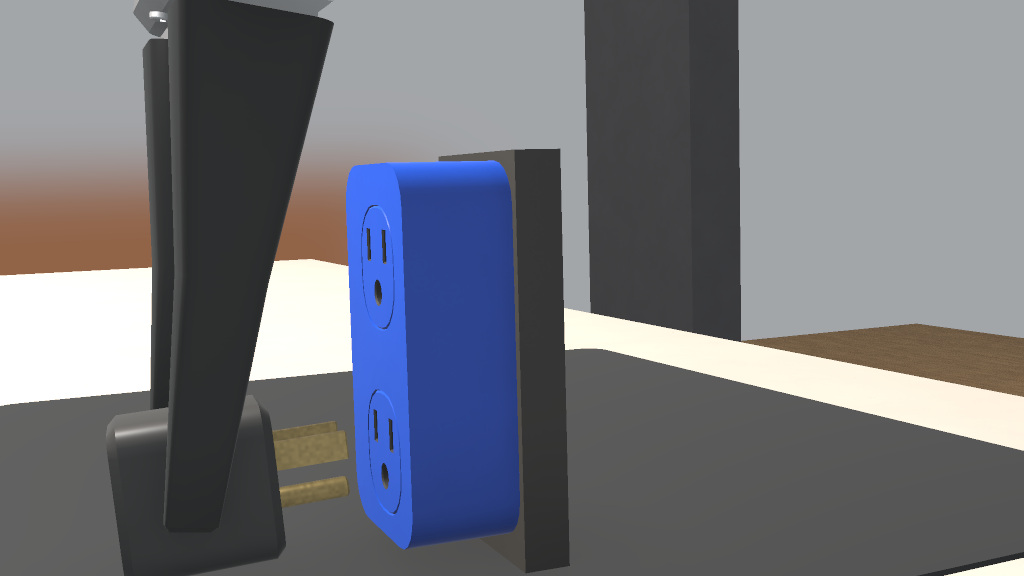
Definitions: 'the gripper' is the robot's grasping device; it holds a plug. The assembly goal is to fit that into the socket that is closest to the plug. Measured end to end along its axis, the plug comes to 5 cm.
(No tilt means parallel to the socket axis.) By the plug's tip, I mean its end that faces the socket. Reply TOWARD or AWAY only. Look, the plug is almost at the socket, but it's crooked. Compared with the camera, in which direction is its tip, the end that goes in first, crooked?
TOWARD
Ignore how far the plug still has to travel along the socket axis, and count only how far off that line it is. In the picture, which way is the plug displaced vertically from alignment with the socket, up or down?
Down
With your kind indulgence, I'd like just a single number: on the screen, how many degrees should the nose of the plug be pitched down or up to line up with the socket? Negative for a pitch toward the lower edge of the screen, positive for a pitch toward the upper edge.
-3°
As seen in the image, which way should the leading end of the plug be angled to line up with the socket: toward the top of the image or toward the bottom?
bottom
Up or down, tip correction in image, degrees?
Down 3°
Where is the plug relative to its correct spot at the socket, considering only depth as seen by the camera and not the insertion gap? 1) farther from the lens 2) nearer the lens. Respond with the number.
2
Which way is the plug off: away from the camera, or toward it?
toward
